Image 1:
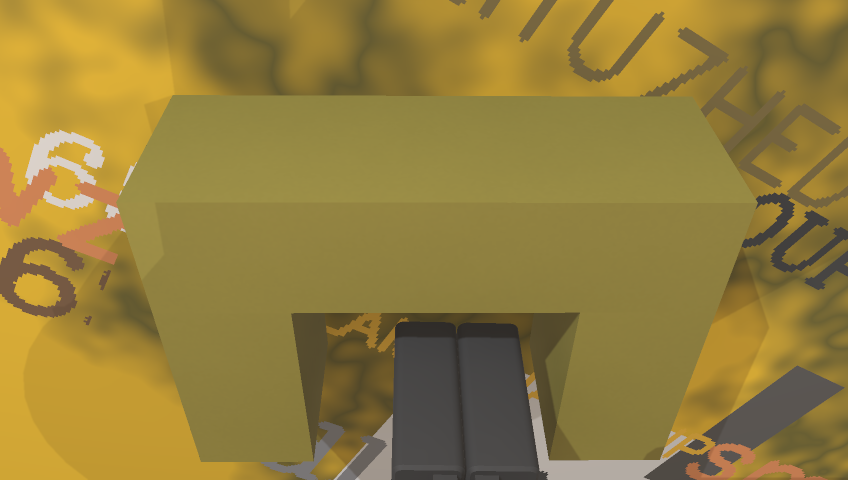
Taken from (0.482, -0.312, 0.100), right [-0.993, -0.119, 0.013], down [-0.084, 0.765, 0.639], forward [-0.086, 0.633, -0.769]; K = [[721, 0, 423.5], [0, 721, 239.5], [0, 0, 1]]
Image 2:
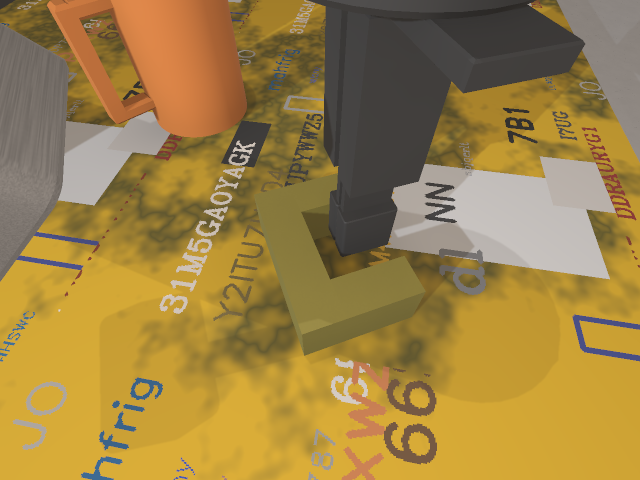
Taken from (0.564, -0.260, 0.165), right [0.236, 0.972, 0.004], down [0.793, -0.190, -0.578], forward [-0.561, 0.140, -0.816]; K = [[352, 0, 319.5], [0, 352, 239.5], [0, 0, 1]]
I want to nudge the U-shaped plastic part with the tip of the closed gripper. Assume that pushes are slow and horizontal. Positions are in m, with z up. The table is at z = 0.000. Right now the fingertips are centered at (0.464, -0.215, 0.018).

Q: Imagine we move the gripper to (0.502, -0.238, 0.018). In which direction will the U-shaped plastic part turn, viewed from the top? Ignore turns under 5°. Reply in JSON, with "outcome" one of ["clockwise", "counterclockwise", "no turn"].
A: {"outcome": "clockwise"}

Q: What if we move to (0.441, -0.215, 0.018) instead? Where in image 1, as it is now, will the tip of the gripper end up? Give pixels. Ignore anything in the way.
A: (579, 379)

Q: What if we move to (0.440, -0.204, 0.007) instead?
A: (563, 373)

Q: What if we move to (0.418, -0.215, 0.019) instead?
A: (708, 394)
